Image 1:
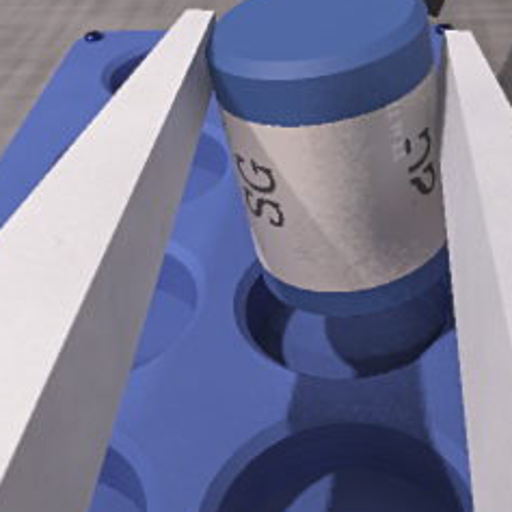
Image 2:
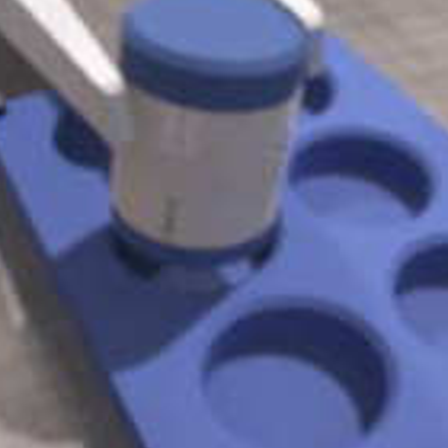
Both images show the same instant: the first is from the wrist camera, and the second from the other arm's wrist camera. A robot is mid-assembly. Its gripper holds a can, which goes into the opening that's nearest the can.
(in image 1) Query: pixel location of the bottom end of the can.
(359, 255)

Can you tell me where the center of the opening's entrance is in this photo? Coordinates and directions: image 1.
(347, 293)

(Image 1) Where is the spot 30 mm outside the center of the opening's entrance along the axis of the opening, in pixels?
(342, 164)

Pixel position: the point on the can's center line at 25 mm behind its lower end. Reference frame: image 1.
(339, 147)

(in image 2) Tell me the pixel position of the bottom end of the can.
(190, 220)

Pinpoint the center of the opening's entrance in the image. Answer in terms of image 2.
(194, 226)

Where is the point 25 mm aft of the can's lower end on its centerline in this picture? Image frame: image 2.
(202, 130)

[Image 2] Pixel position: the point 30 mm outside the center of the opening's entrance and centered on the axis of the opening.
(192, 125)

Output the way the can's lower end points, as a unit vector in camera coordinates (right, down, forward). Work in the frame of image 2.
[-0.07, 0.69, 0.72]

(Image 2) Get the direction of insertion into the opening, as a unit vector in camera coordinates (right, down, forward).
[0.04, 0.66, 0.75]

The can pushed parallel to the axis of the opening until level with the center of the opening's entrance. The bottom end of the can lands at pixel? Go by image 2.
(191, 239)

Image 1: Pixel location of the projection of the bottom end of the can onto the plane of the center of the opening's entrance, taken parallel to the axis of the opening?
(360, 280)

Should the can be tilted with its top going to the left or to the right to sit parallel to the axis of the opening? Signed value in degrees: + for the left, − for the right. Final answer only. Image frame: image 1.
-7

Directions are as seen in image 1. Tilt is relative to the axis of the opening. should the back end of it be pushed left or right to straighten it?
right

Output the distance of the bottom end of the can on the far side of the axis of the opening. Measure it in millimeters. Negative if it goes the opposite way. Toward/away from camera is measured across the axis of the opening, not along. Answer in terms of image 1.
3.7

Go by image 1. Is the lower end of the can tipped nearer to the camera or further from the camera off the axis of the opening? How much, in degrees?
0 degrees

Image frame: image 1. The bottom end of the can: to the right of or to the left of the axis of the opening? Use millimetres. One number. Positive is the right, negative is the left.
2.7

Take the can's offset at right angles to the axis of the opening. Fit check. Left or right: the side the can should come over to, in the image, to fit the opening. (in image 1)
Left
